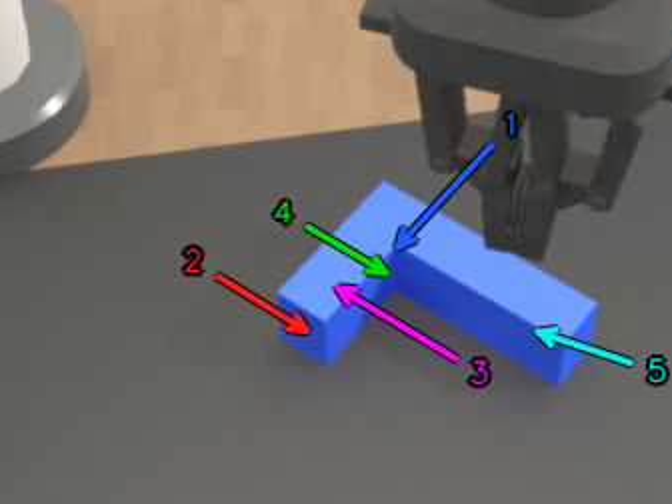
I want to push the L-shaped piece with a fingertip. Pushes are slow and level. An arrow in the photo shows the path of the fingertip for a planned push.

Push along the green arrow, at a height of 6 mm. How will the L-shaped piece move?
It slides along with almost no turn.
